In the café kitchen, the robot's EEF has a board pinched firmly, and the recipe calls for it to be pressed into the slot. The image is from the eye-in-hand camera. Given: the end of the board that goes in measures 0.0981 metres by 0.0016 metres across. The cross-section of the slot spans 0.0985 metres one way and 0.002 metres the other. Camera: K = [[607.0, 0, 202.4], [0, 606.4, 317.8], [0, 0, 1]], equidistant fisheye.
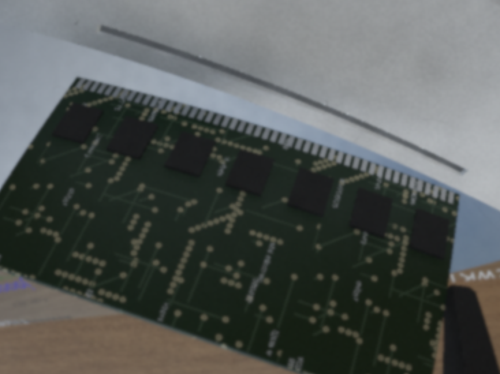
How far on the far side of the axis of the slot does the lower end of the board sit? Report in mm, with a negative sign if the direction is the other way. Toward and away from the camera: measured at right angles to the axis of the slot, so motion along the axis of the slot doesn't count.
4
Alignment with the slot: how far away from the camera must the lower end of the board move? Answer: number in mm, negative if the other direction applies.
-4
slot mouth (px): [296, 98]
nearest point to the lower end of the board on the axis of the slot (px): [293, 121]
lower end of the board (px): [264, 128]
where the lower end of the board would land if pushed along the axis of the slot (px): [268, 106]
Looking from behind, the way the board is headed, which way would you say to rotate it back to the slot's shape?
Clockwise.
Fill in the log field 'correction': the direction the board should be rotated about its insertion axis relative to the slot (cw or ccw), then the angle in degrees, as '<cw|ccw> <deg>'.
cw 15
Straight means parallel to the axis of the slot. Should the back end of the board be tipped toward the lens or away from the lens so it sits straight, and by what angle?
Away from the lens, 3°
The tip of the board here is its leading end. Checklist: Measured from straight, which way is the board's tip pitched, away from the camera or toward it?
The tip is pitched 3° away from the camera.
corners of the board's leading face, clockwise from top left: [86, 78], [450, 190], [447, 194], [86, 82]
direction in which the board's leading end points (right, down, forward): [0.33, -0.84, 0.42]
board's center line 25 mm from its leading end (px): [232, 206]
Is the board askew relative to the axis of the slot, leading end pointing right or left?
right
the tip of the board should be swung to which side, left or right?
left
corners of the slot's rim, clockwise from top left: [108, 29], [458, 167], [454, 171], [107, 35]
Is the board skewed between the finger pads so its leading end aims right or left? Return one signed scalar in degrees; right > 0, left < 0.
14
